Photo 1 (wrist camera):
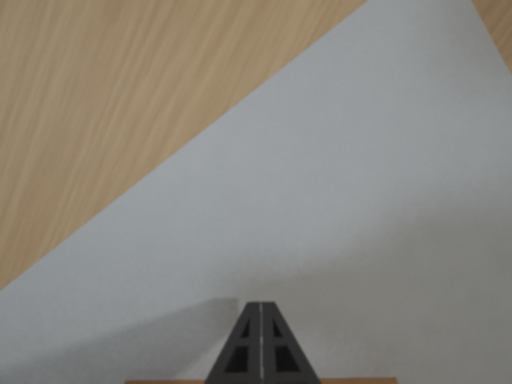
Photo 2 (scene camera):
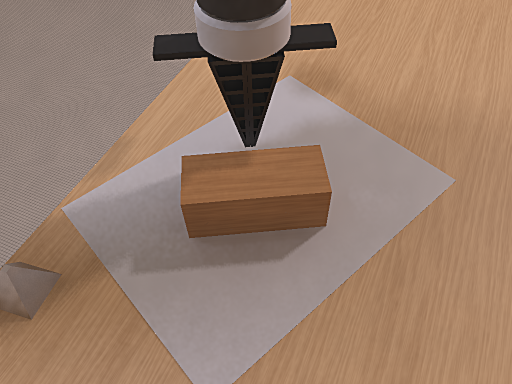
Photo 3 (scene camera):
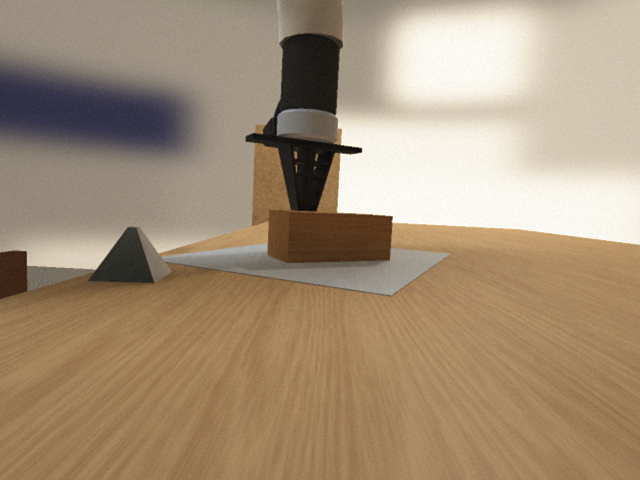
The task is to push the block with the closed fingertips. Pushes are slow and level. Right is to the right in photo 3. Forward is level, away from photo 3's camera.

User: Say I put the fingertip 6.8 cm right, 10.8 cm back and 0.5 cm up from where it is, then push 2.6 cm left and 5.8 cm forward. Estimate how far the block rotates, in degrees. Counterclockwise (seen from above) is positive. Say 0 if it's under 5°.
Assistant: 18
